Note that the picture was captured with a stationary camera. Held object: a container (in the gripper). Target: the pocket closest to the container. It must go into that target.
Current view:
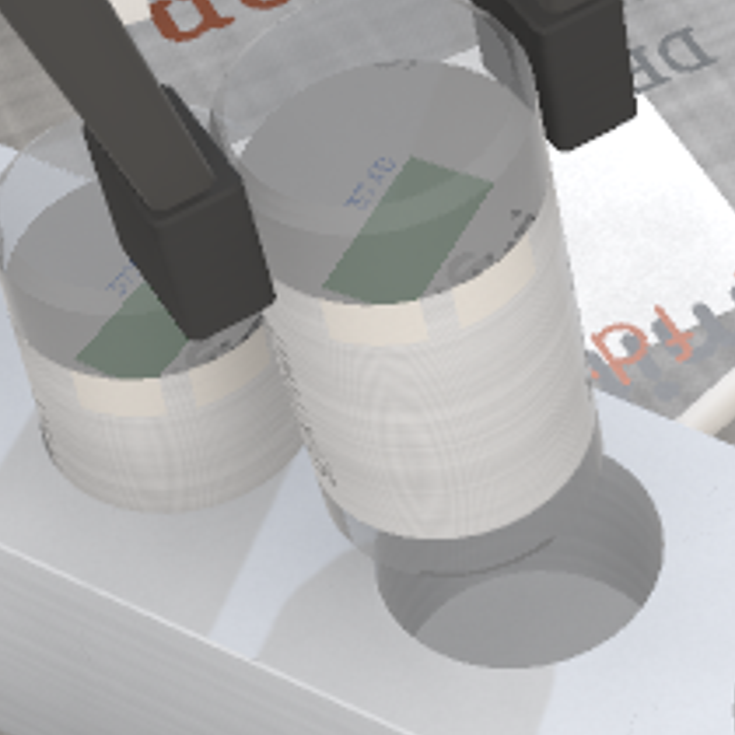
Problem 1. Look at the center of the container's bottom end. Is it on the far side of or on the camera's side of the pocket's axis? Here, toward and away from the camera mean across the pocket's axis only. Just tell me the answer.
Far side
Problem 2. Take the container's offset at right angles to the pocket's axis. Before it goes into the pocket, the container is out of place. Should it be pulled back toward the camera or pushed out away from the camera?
Pulled back
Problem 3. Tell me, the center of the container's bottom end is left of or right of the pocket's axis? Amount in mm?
5.2 mm left
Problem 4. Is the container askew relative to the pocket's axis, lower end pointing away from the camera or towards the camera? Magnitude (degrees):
2.5° away
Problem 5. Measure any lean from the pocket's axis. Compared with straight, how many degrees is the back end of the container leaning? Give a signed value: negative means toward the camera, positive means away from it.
-2.5°
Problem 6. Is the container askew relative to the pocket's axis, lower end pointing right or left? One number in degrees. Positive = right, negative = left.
3.7
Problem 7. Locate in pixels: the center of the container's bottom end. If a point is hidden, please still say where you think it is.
(463, 467)
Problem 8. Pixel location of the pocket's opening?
(518, 548)
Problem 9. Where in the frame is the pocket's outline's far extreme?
(503, 437)
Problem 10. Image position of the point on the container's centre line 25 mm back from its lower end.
(431, 339)
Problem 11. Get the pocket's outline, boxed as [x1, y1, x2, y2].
[373, 435, 662, 668]
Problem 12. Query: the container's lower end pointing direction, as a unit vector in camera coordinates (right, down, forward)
[0.07, 0.60, 0.80]
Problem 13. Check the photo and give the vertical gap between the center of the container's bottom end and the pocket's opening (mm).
8.5
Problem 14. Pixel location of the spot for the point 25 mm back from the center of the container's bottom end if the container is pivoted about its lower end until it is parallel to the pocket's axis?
(444, 330)
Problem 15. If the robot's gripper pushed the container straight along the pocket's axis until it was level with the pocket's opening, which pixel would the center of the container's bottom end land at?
(469, 511)
